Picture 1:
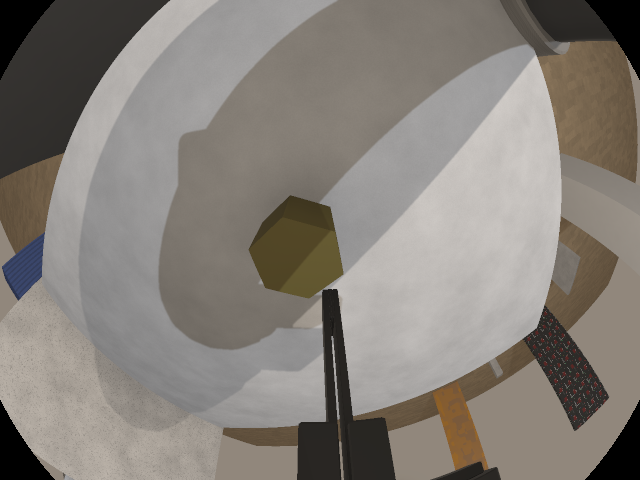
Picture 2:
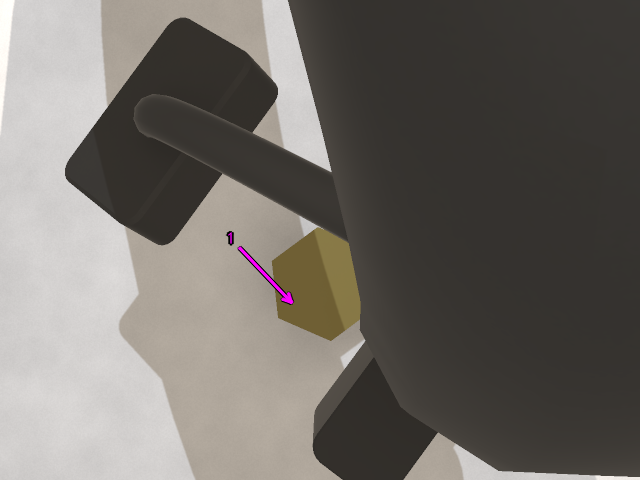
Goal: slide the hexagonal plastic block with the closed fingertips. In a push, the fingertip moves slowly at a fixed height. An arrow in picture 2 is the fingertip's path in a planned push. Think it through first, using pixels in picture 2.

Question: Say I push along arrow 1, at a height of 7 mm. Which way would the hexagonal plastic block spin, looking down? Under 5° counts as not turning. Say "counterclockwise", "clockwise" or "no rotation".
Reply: Center of mass: [324, 284]
Path: [239, 248] to [291, 302]
Looking along the push, its line passes 17 mm right of the center of mass.
Pushing on the right turns it counterclockwise.
Answer: counterclockwise
